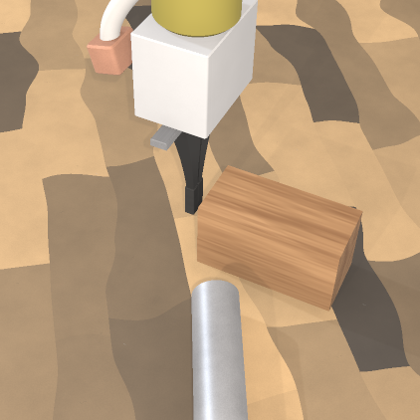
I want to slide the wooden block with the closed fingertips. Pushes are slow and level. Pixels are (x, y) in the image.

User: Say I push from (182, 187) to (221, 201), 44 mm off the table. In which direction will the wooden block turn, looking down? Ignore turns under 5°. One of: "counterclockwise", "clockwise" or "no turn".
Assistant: no turn

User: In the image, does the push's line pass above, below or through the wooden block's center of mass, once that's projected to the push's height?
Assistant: Through it

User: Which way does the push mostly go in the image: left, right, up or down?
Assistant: right
